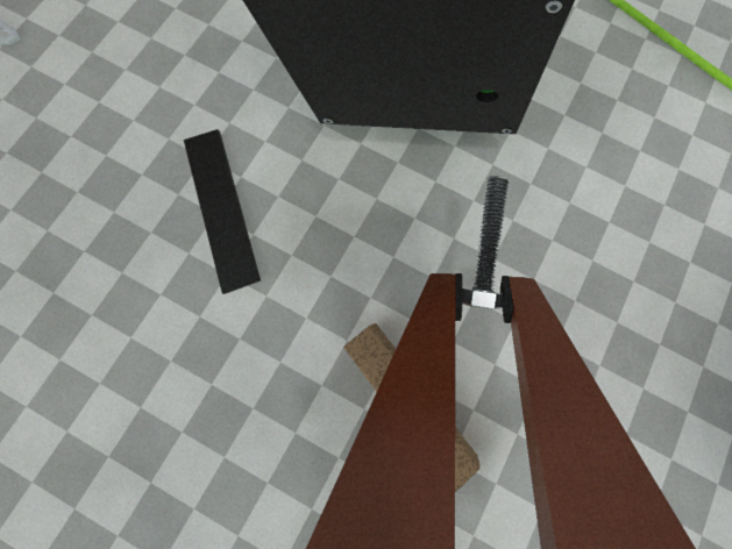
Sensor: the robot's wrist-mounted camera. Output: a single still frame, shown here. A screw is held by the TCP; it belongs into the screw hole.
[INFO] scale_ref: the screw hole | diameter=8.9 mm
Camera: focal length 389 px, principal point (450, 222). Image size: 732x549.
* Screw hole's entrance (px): (487, 96)
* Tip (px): (498, 178)
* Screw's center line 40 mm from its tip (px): (482, 294)
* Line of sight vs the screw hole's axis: 59°
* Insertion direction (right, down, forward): [0.04, -0.97, 0.22]
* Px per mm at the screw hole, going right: 2.6
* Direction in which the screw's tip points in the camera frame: [0.15, -0.98, 0.10]
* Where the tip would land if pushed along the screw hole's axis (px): (500, 82)
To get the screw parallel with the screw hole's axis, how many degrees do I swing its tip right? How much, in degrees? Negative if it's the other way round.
-7
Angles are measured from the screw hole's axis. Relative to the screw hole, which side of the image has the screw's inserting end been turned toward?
Right
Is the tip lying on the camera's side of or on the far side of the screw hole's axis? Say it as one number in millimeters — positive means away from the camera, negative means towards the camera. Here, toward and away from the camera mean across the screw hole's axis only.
-9.1
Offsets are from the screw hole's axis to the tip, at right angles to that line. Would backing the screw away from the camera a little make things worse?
No
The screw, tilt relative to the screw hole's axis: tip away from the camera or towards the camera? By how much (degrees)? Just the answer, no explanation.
Towards, 7°
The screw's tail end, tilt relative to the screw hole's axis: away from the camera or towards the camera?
Away
